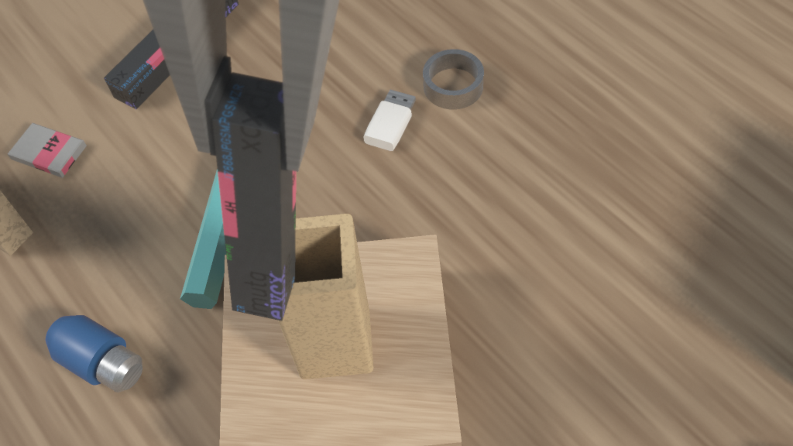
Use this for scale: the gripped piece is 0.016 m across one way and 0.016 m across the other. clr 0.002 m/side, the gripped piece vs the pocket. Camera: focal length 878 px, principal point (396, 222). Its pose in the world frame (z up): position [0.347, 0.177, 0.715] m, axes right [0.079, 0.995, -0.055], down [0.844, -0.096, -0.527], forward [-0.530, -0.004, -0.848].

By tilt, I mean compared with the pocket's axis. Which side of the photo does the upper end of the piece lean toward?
The right.

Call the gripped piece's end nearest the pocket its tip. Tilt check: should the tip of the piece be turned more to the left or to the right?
right

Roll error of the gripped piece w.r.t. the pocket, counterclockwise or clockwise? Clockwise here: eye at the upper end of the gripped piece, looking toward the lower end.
Clockwise

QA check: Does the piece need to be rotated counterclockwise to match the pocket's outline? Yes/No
Yes

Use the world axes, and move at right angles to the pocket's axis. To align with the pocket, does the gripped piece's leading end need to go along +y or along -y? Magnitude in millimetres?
+y, 14.8 mm

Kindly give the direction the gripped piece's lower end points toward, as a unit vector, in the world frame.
[0.05, -0.16, -0.99]

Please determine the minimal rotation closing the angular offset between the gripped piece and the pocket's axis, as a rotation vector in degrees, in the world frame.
[9, 3, 0]

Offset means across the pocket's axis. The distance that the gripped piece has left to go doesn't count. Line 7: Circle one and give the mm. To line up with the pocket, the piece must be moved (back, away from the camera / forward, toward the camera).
Back, away from the camera, 10.4 mm

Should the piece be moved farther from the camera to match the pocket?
Yes

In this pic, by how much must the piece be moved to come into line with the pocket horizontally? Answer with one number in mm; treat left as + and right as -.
-18.2 mm

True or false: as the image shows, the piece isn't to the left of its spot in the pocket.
False

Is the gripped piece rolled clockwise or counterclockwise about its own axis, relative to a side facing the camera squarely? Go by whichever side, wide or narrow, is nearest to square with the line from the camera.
Clockwise

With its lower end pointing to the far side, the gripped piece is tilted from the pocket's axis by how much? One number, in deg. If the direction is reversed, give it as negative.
-1

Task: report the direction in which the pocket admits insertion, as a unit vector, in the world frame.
[0.00, 0.00, -1.00]

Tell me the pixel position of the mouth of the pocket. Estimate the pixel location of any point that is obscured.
(310, 254)

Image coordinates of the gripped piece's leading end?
(264, 294)

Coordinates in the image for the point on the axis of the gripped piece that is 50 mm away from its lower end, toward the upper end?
(259, 198)

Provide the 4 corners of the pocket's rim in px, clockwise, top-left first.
(280, 231), (339, 225), (342, 278), (280, 284)

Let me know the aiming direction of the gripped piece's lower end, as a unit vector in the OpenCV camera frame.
[-0.10, 0.58, 0.81]

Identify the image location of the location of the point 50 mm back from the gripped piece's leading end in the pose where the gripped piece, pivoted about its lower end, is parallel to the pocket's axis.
(229, 208)

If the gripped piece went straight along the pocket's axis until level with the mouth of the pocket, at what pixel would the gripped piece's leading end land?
(265, 298)
